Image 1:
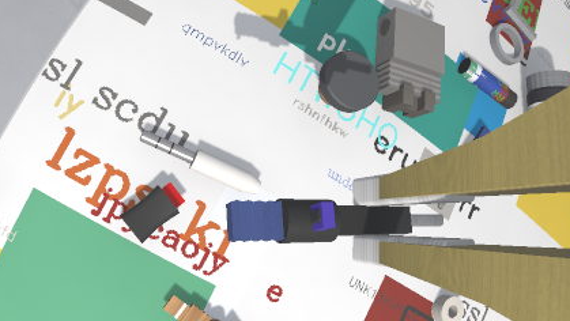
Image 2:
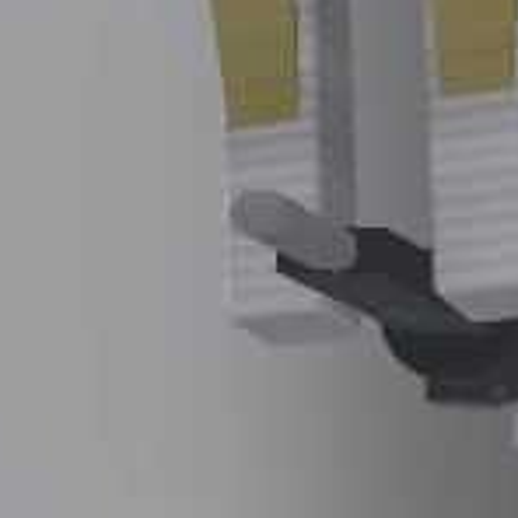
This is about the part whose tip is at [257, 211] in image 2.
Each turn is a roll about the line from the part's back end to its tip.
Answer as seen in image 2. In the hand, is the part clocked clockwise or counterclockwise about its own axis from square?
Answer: Clockwise
